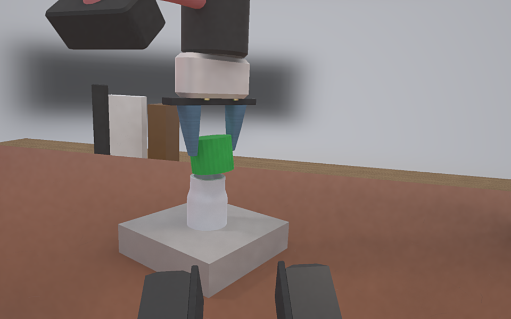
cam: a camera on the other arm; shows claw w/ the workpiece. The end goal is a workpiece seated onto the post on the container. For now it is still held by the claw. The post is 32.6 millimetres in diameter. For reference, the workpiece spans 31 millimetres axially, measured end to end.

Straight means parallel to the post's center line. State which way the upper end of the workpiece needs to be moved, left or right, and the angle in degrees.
Right, 7 degrees
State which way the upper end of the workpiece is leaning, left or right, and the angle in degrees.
Left, 7 degrees
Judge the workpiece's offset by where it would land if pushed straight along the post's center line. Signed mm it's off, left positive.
-5 mm
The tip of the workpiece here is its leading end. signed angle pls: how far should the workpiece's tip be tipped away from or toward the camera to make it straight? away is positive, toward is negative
+2°
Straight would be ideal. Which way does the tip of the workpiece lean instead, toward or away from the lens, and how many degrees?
Toward the lens, 2°
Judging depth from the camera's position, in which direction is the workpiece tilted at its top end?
Away from the camera's position
